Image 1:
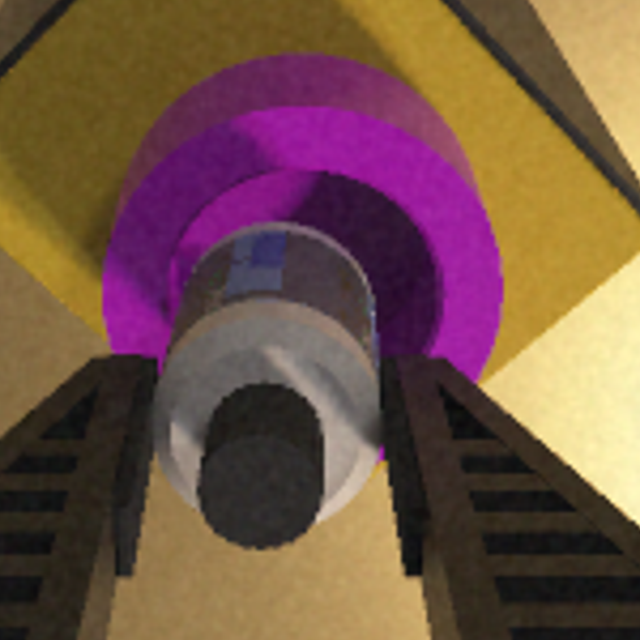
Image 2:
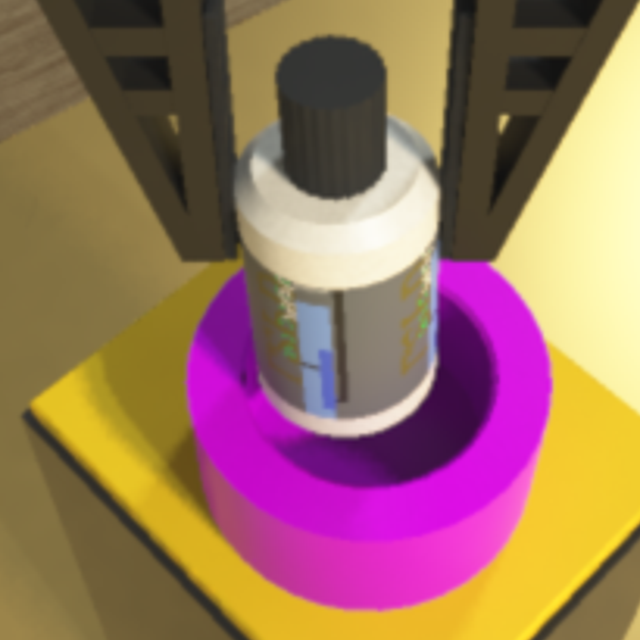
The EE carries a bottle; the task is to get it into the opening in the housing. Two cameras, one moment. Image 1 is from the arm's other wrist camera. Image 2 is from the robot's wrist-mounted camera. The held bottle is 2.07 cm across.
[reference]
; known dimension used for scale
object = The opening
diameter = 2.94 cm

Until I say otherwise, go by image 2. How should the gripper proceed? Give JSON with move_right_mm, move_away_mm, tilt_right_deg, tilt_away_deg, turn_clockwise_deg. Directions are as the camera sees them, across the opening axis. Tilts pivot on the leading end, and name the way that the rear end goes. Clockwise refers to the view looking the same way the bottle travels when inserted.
{"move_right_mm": 2.7, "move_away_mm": 0.7, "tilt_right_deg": 2, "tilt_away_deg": -5, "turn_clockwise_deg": 0}
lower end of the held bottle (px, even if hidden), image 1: (277, 310)
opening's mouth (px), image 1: (302, 301)
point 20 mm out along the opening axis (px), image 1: (306, 382)
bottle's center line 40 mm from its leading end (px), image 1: (263, 458)
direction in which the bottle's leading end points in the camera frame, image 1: [0.04, -0.38, 0.93]
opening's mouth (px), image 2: (369, 370)
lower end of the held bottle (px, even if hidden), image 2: (346, 370)
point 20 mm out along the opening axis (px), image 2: (372, 275)
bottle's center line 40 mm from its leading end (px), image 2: (333, 128)
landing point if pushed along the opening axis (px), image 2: (346, 374)
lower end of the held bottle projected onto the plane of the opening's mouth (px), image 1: (277, 306)
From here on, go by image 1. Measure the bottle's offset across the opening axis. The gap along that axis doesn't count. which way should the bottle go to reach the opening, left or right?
right
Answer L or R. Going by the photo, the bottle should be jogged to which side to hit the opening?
R
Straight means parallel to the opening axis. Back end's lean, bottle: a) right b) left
b
